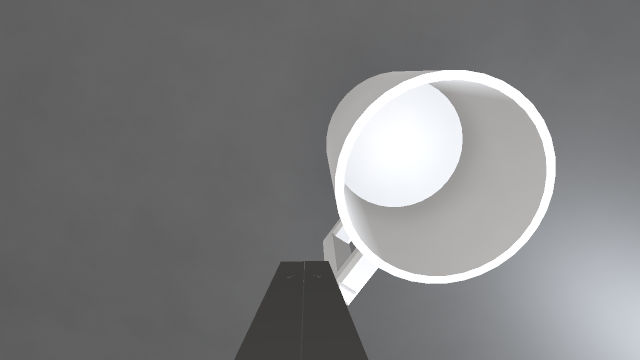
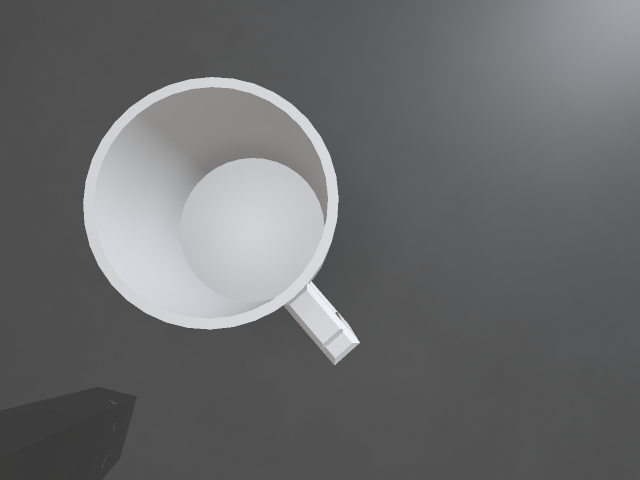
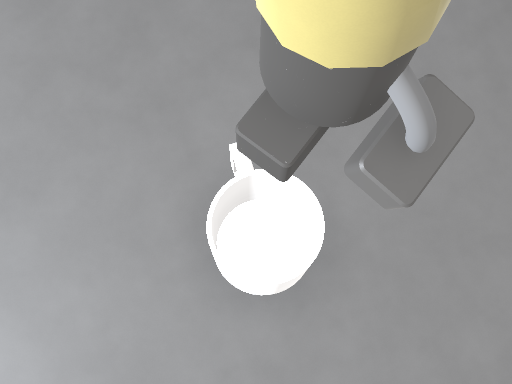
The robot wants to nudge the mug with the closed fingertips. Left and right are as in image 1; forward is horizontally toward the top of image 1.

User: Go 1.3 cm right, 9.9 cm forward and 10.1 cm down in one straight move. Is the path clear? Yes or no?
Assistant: Yes
